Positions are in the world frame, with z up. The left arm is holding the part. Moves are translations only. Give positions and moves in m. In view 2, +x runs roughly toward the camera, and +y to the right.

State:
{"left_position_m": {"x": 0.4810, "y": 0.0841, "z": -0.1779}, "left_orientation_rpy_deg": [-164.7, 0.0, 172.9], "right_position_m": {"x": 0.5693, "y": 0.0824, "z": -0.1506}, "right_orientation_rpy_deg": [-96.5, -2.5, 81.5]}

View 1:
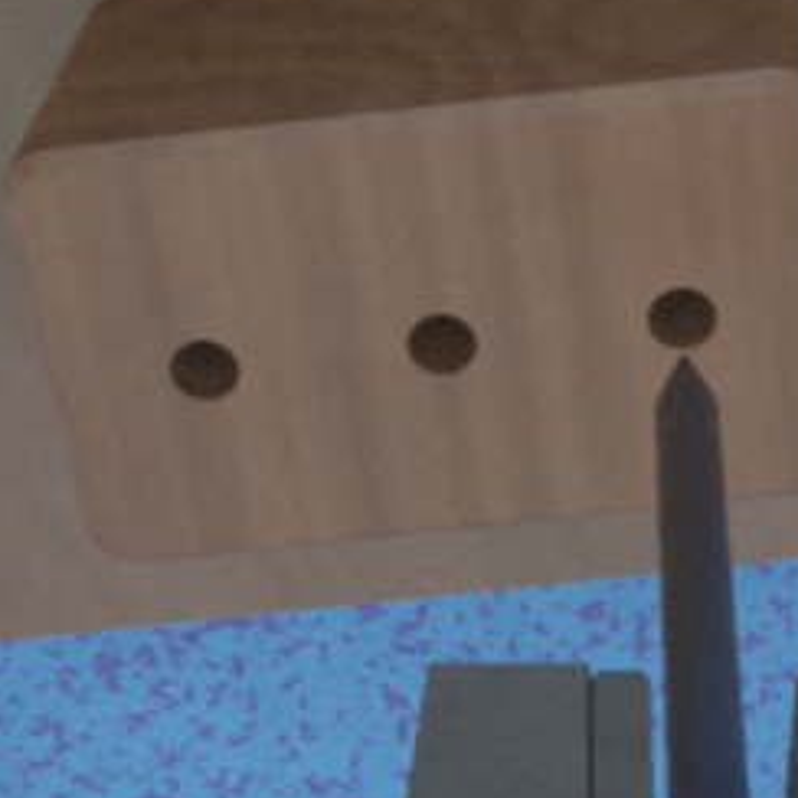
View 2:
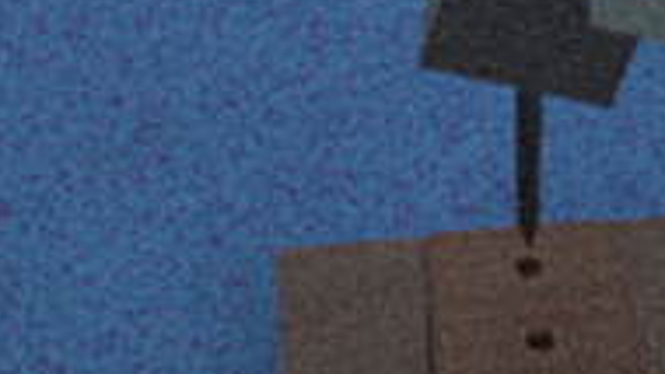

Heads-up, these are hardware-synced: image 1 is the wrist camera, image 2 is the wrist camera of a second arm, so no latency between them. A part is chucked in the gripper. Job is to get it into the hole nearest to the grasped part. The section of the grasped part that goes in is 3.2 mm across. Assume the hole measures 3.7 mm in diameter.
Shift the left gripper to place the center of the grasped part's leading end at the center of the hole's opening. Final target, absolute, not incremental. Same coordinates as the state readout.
{"x": 0.4809, "y": 0.0841, "z": -0.1818}
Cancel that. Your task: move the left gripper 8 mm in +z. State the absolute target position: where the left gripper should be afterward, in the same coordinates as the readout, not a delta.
{"x": 0.4810, "y": 0.0841, "z": -0.1699}
